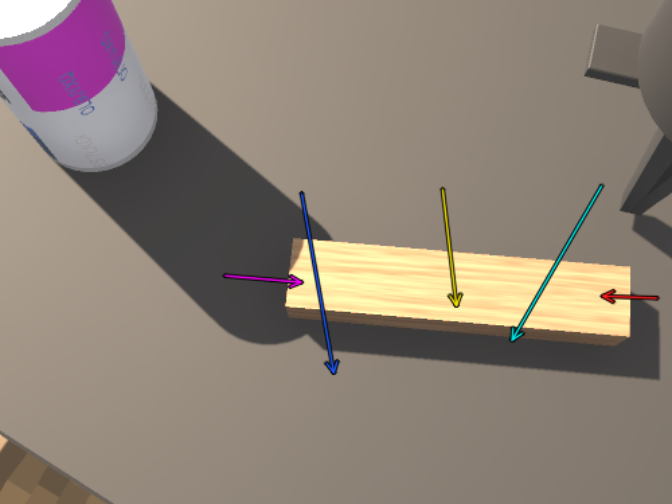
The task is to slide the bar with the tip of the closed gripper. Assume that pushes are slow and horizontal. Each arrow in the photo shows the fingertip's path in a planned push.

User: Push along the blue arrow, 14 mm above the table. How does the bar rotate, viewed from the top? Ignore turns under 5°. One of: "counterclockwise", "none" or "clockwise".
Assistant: counterclockwise
